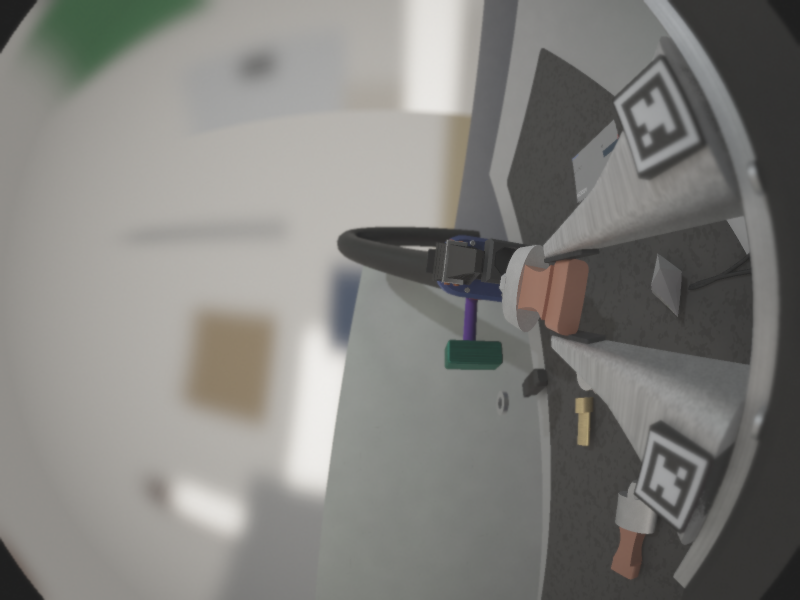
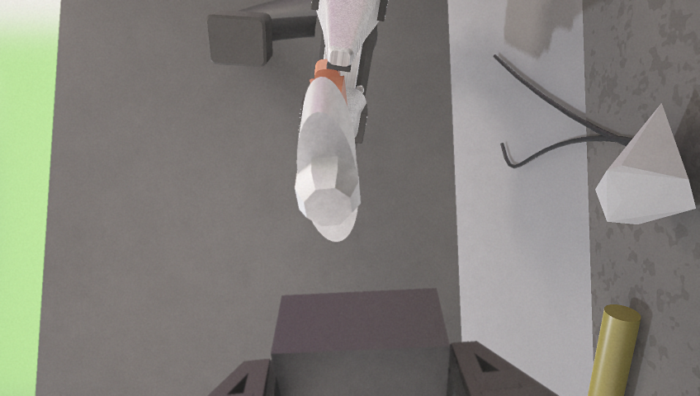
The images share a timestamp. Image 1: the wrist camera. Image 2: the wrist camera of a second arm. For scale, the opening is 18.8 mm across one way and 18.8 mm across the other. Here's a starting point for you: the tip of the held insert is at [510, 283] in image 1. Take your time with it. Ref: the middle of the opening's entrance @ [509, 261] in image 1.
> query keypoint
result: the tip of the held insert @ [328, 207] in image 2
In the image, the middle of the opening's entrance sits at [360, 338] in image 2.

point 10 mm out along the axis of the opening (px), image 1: [514, 260]
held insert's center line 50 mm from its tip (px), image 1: [546, 291]
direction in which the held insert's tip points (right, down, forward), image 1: [0.05, -0.10, 0.99]
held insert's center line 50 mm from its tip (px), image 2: [330, 119]
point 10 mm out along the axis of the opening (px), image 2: [359, 304]
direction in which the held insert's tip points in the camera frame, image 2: [0.03, 0.58, -0.81]
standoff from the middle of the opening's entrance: 27.1 mm
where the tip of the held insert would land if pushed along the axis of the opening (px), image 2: [321, 282]
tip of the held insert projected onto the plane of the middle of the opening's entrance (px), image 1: [497, 284]
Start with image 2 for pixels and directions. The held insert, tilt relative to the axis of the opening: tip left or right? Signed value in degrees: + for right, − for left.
2
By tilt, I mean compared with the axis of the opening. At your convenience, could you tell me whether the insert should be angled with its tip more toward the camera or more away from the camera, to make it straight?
Toward
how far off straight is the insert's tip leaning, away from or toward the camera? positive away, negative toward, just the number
+4°
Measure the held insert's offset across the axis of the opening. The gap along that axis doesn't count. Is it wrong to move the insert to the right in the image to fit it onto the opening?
No
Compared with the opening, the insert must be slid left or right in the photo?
Right
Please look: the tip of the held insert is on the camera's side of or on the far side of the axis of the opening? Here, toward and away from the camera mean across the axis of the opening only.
camera's side
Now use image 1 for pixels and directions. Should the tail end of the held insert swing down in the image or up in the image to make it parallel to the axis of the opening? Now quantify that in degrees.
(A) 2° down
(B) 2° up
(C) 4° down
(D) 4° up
D
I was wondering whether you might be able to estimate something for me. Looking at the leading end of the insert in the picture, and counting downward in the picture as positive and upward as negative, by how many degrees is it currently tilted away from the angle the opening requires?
-4°
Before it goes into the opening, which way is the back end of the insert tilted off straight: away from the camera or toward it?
The back end is tilted 2° toward the camera.
